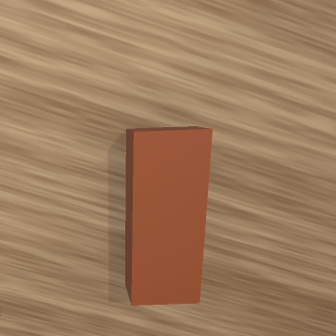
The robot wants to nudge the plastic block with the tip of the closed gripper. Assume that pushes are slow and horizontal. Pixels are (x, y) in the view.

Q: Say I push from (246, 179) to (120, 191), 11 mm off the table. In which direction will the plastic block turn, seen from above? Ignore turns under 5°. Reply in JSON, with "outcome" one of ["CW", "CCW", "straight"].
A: {"outcome": "CCW"}
